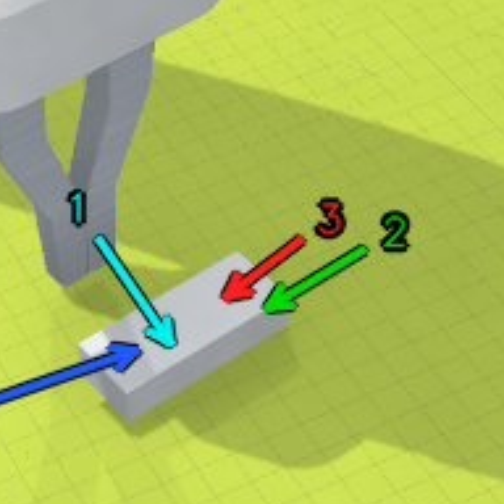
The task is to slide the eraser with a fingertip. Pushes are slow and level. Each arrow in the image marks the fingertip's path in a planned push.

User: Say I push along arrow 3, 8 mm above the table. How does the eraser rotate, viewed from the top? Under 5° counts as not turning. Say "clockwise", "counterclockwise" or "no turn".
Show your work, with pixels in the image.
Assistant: The push goes from (300, 240) to (227, 296).
In the image, it goes mostly left.
The center of mass is at (184, 334).
The push's line passes through the center of mass.
Pushing left, through the center of mass, slides it with almost no turn.
Answer: no turn
